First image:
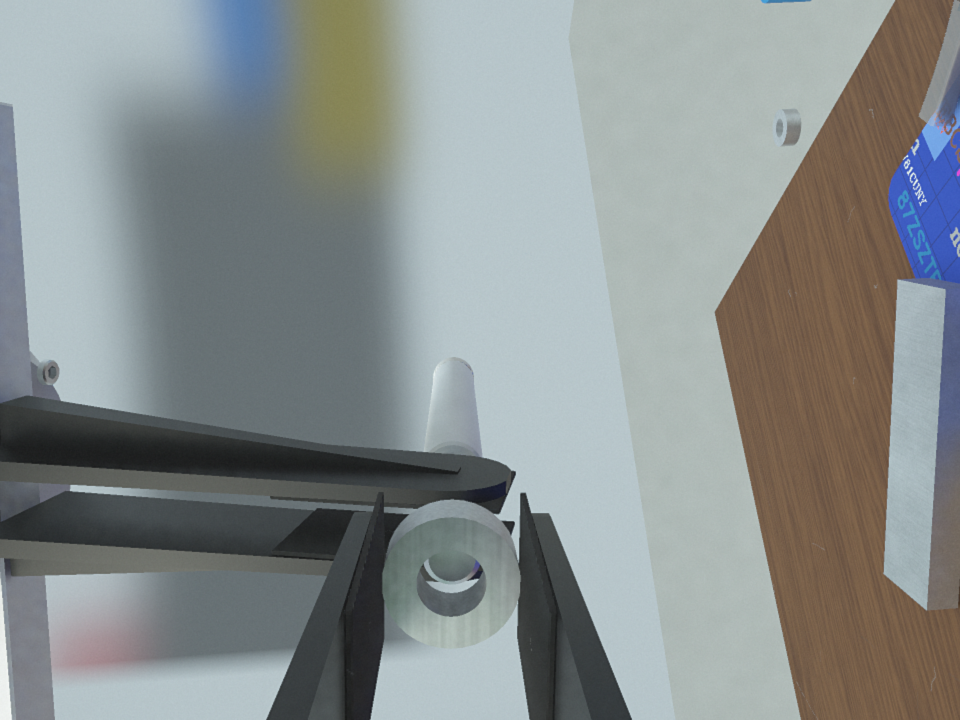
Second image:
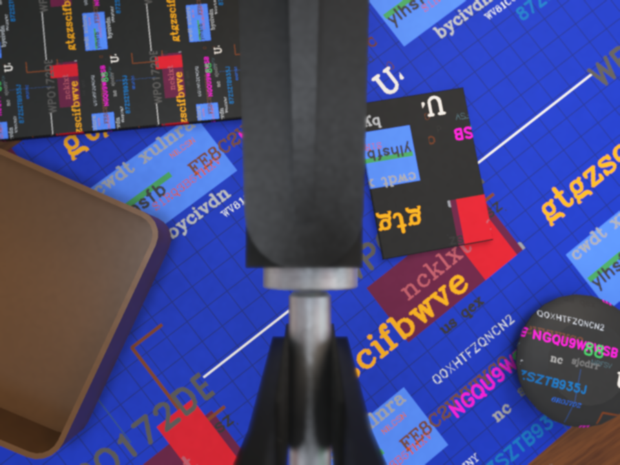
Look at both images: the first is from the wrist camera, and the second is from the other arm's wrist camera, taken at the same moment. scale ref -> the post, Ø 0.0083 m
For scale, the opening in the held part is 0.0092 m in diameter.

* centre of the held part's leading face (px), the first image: [451, 561]
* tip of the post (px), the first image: [452, 559]
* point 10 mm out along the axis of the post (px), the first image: [451, 589]
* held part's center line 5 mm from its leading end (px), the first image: [451, 576]
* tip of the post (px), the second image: [309, 291]
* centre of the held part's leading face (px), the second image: [310, 287]
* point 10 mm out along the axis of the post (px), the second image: [309, 239]
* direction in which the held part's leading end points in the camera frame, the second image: [0.00, 1.00, -0.04]
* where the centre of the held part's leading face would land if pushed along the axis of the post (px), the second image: [310, 291]
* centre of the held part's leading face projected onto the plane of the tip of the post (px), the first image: [451, 559]
